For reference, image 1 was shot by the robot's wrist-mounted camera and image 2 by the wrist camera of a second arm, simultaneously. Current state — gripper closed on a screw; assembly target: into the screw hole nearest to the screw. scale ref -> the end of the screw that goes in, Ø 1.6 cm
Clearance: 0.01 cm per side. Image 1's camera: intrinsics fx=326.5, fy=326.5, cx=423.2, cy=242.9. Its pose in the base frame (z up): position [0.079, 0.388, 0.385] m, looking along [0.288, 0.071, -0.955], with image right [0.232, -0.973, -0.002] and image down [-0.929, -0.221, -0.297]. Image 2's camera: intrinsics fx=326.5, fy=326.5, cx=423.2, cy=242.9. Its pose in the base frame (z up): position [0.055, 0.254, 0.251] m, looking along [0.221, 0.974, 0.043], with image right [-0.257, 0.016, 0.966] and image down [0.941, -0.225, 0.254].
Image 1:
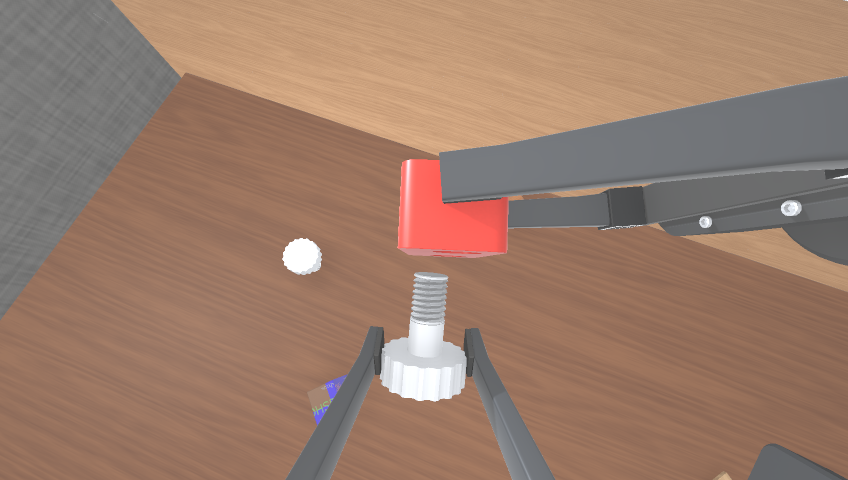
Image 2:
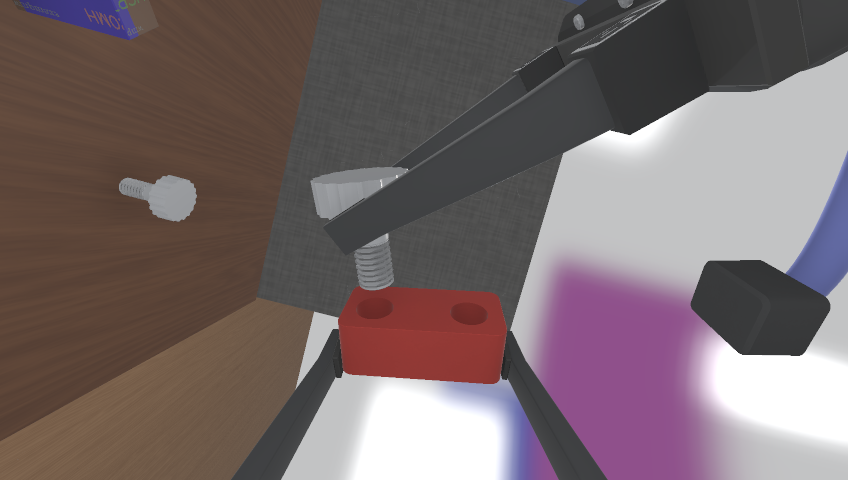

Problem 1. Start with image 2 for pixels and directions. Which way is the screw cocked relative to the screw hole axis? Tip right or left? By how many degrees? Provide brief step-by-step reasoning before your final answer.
Tip at (376, 282)
30 mm back along its center line: (367, 217)
If it were straight, that would be at (374, 218)
The difference has a component of 6.7 px left
At about 2.46 px/mm, that's 6.7 / 2.46 = 2.7 mm
Its rear end leans asin(2.7 / 30) = 5° that way, so its tip points right
So: Right, 5 degrees
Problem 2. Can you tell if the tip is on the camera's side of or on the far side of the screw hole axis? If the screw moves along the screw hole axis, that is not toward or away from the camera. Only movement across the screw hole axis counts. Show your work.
Image 2: tip at (376, 282), screw hole at (374, 307)
Image 1: tip at (431, 274), screw hole at (448, 256)
Let g be the gap along the axis, d the offset away from image 2's camera, and s the offset to the right in image 2
s ≈ 1.4 mm
In image 2 it looks 11.1 mm out along the axis: 0.83 g + 0.56 d = 11.1
In image 1 it looks -7.2 mm across the axis (right is positive): -0.99 d - 0.16 s = -7.2
Solving: g = 8.6 mm, d = 7.0 mm
So: Far side
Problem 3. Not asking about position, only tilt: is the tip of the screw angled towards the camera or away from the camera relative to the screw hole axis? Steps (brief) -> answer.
If it were straight, the screw would be seen about 60° from end-on
It's seen about 64° from end-on
Its rear end leans 64 - 60 = 4° away from the camera, so its tip points towards the camera
So: Towards
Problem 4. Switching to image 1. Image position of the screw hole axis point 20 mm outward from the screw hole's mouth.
(446, 300)
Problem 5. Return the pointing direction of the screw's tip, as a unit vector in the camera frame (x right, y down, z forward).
[0.09, -1.00, -0.04]
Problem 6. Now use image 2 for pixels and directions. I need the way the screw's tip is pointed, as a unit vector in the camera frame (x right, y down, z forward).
[0.08, 0.93, 0.35]
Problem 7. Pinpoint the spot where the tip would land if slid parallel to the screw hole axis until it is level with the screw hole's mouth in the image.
(377, 298)
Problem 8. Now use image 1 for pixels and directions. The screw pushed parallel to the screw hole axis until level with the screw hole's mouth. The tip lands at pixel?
(432, 255)
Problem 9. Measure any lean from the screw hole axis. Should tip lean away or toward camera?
away
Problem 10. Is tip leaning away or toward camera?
toward
